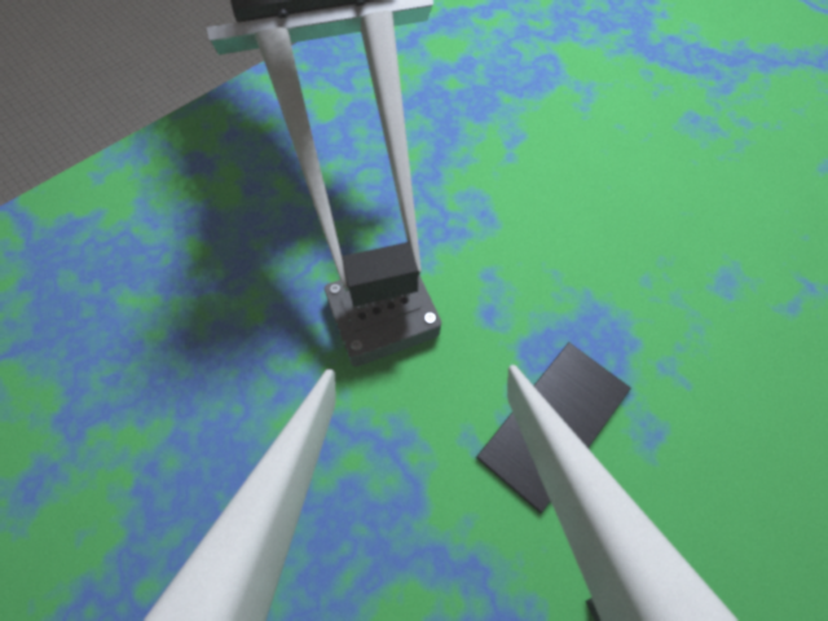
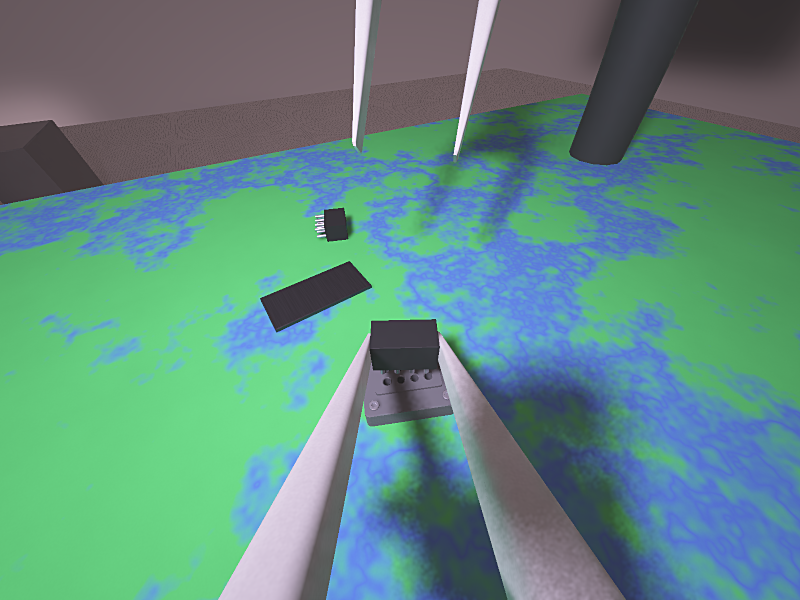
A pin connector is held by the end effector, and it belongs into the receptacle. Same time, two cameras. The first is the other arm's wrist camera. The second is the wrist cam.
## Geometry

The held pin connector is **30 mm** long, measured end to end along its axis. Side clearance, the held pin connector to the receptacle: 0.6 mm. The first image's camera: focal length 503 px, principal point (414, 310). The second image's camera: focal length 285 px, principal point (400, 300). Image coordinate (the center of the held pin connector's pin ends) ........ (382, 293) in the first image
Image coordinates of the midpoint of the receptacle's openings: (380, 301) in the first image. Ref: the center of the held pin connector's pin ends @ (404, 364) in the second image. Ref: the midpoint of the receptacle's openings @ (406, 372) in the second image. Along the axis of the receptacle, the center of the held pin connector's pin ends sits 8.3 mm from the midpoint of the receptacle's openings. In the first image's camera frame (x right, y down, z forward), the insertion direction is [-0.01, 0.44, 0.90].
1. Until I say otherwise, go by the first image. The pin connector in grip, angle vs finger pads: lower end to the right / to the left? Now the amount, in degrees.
0°
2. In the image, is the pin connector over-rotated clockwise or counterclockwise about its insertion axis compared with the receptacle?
clockwise
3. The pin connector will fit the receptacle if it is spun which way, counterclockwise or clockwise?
counterclockwise
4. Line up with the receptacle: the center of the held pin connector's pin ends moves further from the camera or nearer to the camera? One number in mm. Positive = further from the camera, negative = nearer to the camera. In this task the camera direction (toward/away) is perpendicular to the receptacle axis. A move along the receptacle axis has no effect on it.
0
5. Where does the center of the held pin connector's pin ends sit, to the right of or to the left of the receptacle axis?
right
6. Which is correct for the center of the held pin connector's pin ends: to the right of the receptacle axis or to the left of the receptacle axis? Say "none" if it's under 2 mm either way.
none
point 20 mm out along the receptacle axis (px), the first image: (379, 283)
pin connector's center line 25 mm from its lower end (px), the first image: (380, 268)
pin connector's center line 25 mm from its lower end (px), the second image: (404, 339)
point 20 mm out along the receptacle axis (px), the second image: (406, 353)
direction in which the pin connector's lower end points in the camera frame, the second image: [0.02, 0.68, 0.73]
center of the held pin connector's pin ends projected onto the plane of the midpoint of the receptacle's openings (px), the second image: (404, 372)
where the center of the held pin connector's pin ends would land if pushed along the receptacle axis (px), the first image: (383, 301)
